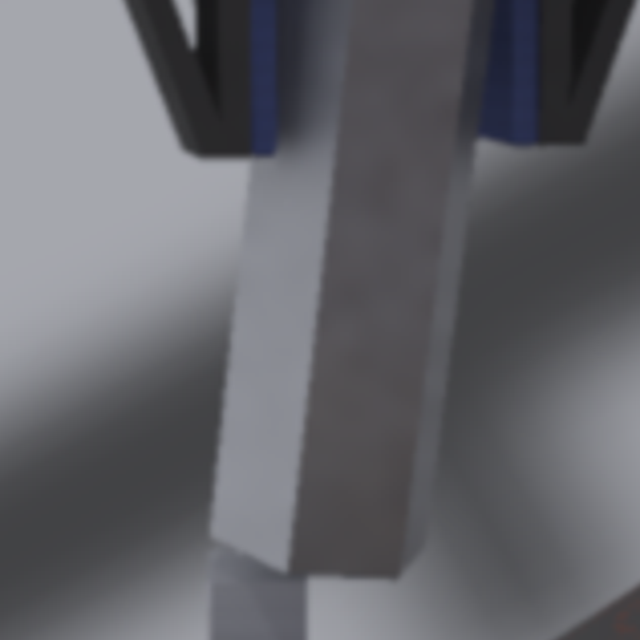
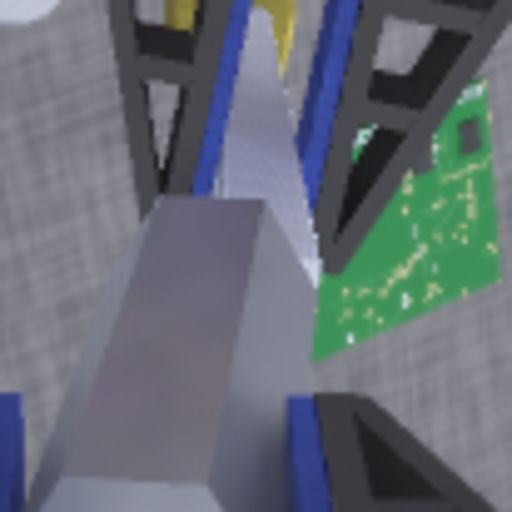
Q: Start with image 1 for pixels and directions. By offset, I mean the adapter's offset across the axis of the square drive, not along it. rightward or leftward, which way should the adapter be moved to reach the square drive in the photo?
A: leftward
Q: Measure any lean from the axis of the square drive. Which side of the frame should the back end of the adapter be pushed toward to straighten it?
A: Left
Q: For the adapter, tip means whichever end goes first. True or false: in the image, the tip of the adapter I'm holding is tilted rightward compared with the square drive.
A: False
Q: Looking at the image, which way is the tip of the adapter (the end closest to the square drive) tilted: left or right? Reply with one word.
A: left
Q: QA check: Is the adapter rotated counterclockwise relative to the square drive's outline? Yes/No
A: Yes
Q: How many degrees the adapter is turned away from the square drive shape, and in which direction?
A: 12° counterclockwise
